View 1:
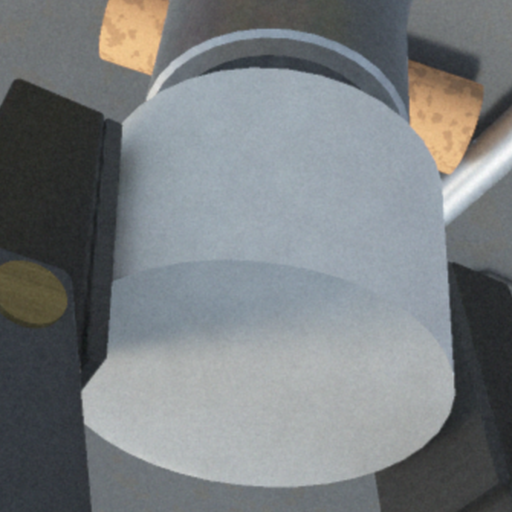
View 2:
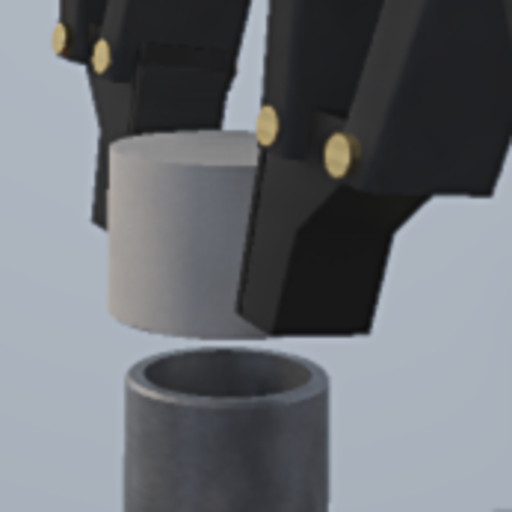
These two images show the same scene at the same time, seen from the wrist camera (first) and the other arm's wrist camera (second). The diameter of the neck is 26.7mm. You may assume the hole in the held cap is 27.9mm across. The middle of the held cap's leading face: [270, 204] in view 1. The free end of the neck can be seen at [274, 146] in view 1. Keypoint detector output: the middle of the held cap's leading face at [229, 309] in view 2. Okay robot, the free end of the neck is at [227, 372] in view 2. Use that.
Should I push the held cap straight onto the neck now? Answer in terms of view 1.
Yes. It's lined up and straight, so push it straight on.
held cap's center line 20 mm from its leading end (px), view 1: [251, 382]
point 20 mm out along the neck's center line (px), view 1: [258, 302]
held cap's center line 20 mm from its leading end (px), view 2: [230, 153]
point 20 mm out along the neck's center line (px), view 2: [229, 216]
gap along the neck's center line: 8.1 mm
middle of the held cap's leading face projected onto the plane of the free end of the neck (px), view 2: [228, 372]
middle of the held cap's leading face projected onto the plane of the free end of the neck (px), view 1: [275, 146]
